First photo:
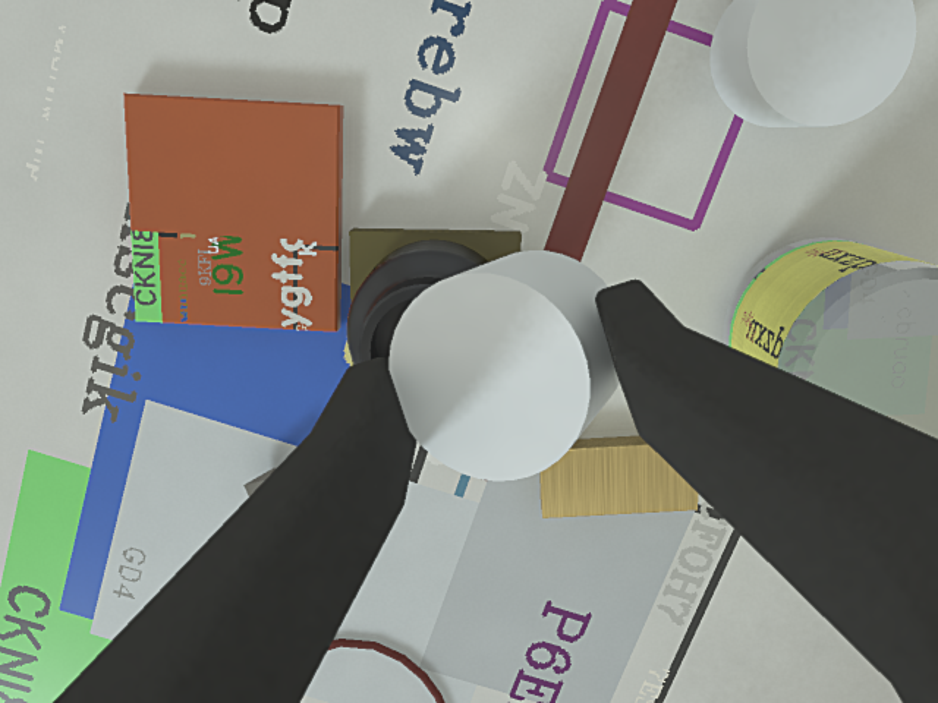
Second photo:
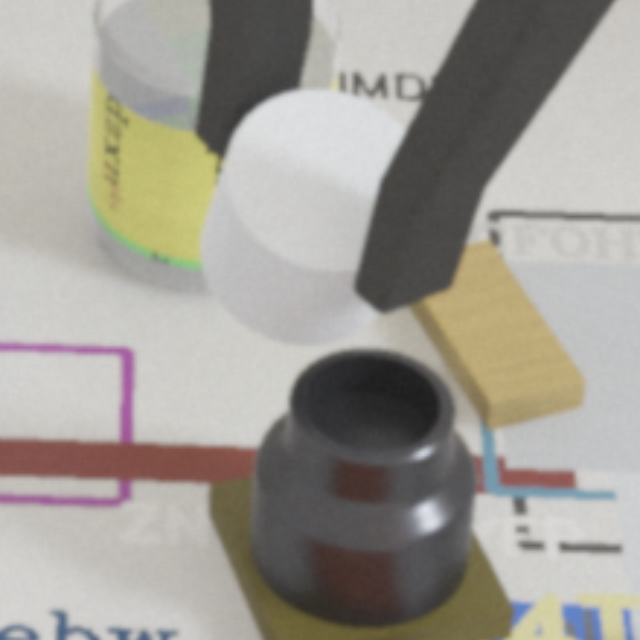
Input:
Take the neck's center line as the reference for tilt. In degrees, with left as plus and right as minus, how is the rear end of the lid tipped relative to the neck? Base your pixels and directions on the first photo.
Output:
+21.9°

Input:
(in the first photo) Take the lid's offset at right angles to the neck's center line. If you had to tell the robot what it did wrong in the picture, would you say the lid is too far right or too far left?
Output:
I'd say it's too far right.

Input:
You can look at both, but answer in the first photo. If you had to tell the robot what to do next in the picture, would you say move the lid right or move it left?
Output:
I'd say move it left.

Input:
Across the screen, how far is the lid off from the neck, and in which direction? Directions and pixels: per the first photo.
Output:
22.7 mm to the right

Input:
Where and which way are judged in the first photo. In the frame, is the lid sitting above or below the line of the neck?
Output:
Above

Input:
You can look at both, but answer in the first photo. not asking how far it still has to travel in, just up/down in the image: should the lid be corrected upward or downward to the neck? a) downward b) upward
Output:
a

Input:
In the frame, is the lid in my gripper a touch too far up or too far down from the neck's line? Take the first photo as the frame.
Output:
up
